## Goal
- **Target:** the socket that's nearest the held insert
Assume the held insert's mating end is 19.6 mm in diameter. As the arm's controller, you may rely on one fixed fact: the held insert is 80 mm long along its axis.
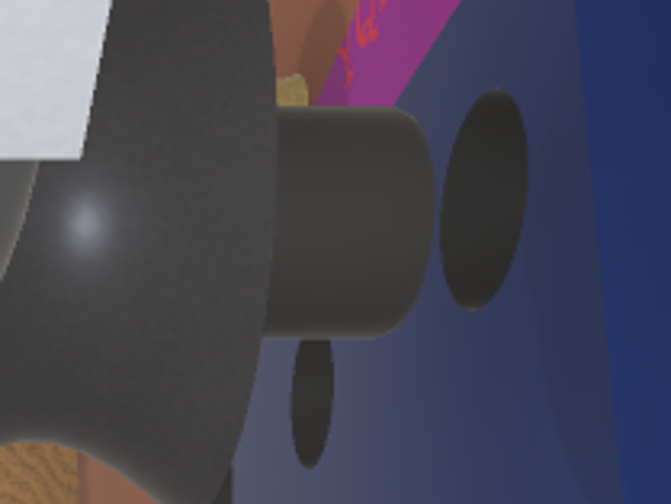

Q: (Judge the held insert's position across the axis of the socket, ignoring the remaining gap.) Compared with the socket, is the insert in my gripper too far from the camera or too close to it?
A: It's too close to the camera.

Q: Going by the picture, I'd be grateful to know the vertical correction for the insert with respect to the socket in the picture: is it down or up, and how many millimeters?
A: Up, 2.1 mm

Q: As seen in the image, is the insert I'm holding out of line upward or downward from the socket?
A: downward

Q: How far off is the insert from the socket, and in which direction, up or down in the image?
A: 2.1 mm down

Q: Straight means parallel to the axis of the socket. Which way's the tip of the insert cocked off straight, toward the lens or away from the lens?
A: Away
